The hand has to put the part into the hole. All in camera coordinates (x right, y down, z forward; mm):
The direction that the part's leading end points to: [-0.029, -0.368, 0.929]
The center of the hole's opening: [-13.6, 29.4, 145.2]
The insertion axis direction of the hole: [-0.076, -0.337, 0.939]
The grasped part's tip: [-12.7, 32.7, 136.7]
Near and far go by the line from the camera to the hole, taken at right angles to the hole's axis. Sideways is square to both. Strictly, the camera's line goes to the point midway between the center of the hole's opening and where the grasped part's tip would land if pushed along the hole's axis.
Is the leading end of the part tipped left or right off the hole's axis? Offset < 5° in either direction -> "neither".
neither

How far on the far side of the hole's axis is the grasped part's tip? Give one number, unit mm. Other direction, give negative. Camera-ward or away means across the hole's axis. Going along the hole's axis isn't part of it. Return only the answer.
0

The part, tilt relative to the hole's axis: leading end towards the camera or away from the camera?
Towards
